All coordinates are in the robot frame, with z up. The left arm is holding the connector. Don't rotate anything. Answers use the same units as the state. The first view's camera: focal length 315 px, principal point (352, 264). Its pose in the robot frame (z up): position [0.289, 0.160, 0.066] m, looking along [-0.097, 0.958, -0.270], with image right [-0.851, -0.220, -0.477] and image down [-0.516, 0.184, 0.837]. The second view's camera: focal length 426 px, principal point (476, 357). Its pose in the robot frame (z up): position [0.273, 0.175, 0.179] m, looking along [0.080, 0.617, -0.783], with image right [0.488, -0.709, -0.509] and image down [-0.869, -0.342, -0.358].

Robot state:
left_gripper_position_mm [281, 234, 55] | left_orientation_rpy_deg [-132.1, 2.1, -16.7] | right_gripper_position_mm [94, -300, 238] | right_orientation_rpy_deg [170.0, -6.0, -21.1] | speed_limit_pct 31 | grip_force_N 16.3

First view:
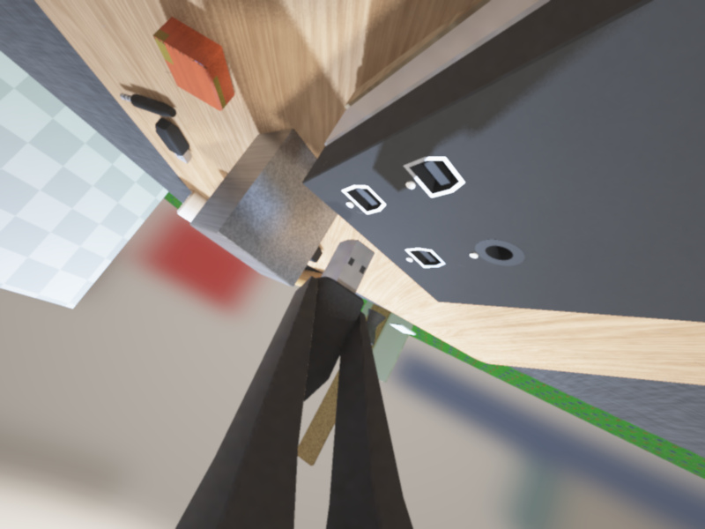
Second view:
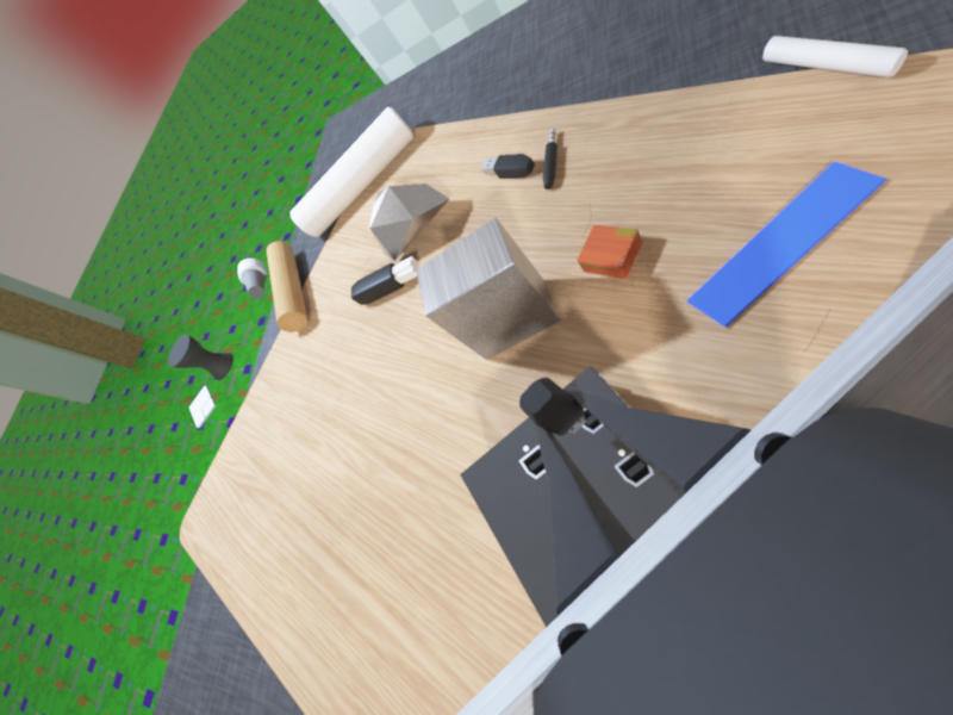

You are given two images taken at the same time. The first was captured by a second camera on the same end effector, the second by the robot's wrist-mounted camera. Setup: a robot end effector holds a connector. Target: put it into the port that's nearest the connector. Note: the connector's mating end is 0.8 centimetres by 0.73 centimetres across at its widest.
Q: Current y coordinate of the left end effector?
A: 234 mm

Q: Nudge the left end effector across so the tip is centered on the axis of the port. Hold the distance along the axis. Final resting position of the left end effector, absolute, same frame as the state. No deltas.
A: [285, 232, 55]
